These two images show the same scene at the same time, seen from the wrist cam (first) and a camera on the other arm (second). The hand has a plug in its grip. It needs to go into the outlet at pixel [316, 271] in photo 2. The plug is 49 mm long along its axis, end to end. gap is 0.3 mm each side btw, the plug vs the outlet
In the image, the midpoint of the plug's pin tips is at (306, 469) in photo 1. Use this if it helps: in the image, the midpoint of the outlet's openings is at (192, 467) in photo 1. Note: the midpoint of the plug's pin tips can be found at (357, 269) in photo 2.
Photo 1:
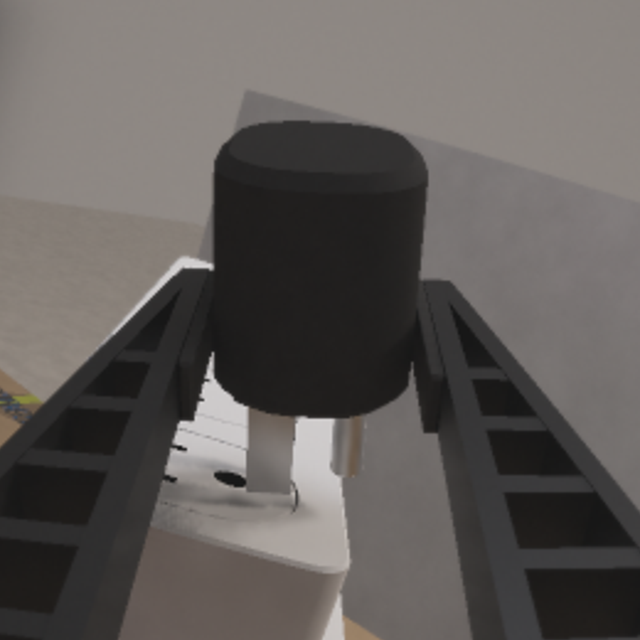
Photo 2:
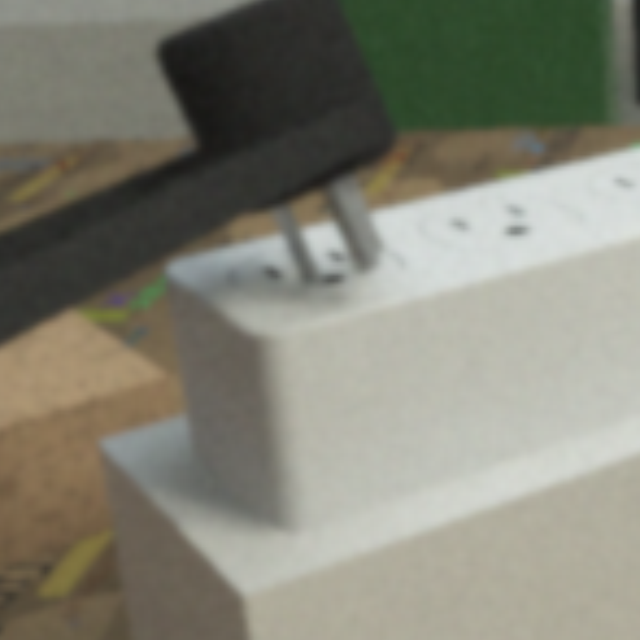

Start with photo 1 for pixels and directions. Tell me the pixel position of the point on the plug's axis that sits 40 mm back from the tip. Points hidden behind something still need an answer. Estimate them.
(319, 209)
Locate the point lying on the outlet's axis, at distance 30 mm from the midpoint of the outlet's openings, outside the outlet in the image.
(248, 275)
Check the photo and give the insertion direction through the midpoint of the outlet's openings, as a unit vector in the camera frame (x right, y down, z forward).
[-0.28, 0.95, 0.14]
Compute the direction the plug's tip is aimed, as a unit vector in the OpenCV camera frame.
[-0.04, 0.93, 0.36]
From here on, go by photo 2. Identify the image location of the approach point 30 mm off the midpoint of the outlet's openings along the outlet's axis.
(296, 110)
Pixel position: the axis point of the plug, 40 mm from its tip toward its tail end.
(260, 55)
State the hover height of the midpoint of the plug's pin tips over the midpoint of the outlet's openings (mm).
4.4 mm
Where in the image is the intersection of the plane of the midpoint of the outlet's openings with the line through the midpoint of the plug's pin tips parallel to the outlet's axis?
(360, 293)
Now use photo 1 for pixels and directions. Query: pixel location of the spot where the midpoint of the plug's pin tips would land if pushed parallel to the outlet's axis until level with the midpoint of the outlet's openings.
(297, 495)
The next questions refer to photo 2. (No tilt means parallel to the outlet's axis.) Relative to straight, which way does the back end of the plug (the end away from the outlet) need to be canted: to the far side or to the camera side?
Camera side
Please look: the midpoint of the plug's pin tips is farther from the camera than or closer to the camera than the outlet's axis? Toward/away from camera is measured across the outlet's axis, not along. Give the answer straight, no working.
Closer
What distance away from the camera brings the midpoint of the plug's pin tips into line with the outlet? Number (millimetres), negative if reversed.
14.5
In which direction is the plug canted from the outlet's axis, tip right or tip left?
Right
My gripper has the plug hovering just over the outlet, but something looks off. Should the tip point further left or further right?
Further left.
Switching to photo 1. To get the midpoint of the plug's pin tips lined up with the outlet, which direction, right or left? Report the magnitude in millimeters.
Left, 16.0 mm
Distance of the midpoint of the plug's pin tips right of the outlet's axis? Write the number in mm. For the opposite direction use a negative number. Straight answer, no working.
16.0
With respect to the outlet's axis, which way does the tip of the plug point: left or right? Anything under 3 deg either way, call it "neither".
Right
